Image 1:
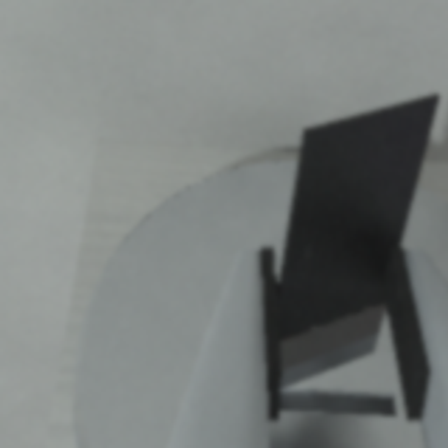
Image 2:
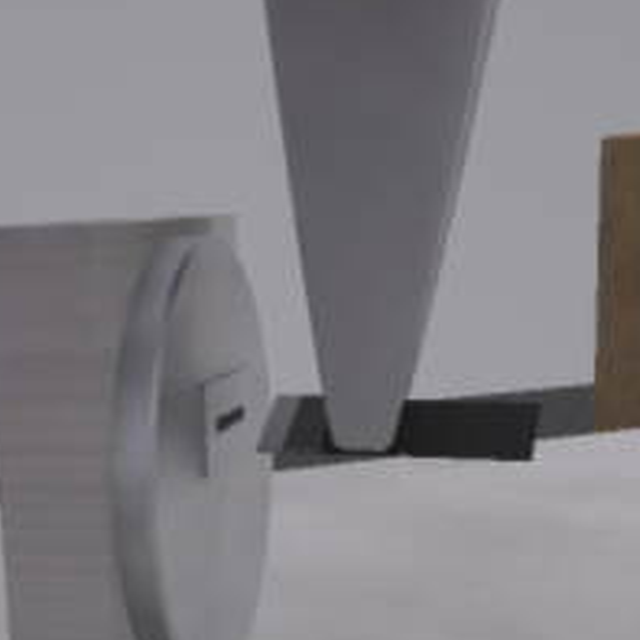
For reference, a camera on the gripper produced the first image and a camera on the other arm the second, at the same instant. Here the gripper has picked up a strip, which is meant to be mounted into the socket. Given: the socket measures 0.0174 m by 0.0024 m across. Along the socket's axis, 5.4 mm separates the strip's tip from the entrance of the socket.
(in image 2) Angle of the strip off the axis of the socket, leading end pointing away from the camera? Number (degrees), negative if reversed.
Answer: -0.9
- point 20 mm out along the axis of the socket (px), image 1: (355, 304)
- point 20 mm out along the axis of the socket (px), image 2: (354, 420)
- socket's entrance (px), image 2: (231, 419)
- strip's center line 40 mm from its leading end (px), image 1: (369, 131)
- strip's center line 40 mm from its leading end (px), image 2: (519, 431)
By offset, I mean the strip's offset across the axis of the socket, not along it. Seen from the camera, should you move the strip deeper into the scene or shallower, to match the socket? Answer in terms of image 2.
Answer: Shallower
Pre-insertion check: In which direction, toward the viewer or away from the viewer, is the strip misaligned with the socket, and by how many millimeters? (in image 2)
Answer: Away from the viewer, 2 mm
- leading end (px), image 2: (267, 422)
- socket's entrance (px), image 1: (329, 401)
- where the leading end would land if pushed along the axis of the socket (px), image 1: (312, 395)
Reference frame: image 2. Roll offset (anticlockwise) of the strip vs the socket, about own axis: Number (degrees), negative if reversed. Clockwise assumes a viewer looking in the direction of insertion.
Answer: 23.9
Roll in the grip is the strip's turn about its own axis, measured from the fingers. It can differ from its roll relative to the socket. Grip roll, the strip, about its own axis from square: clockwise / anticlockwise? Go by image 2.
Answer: anticlockwise
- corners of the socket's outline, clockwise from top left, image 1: (261, 388), (394, 396), (397, 414), (262, 407)
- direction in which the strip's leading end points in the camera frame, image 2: [-0.98, -0.06, 0.20]
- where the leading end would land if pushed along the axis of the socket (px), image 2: (234, 422)
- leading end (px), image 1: (318, 370)
